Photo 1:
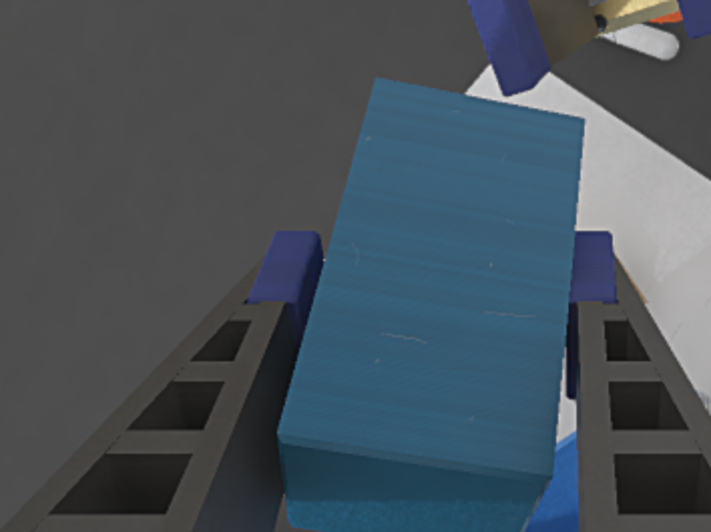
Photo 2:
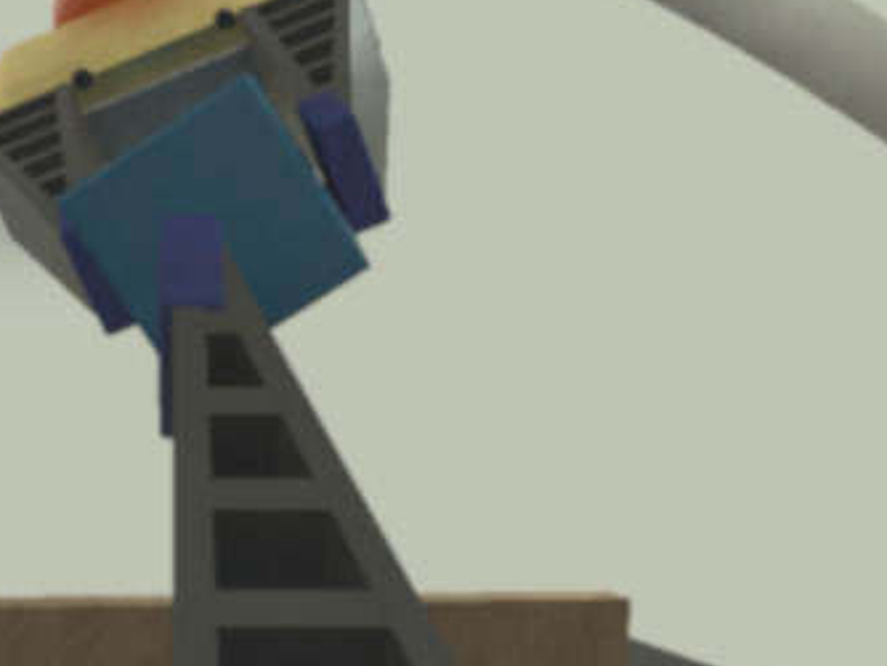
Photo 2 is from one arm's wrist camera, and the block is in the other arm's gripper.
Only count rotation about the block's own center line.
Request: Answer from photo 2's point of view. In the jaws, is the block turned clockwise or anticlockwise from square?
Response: Anticlockwise
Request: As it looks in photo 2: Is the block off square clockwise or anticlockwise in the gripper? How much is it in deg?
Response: Anticlockwise, 11°
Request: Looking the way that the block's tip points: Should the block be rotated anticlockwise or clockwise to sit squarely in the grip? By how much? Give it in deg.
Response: Anticlockwise, 11°
